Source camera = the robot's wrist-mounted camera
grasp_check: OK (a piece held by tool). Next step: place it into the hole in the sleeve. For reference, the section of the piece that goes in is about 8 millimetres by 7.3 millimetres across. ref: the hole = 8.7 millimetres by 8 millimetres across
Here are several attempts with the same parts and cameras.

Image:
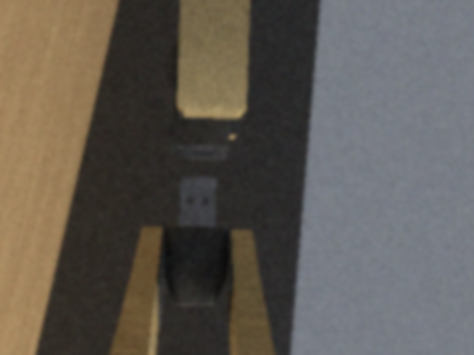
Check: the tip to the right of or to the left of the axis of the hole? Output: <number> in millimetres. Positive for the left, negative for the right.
0
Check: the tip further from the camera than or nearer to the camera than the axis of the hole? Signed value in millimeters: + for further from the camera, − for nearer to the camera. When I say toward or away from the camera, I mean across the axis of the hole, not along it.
0
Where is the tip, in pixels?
(198, 180)
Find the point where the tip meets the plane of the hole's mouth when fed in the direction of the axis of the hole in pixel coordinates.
(199, 152)

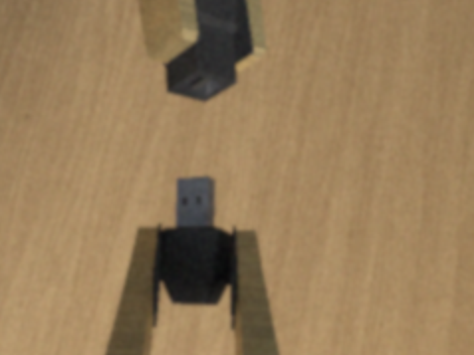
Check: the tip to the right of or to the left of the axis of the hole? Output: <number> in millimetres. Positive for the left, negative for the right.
+2
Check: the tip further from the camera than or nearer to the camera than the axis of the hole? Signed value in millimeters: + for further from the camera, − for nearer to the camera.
-4
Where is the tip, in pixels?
(198, 180)
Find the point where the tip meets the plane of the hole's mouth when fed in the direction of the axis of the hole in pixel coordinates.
(191, 81)

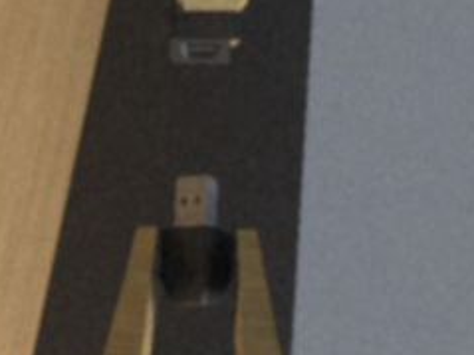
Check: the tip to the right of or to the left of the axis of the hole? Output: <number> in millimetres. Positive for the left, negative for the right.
0
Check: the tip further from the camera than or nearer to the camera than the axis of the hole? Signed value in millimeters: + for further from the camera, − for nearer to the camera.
+9
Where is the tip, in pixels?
(199, 180)
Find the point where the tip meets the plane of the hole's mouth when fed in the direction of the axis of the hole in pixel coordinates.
(200, 66)
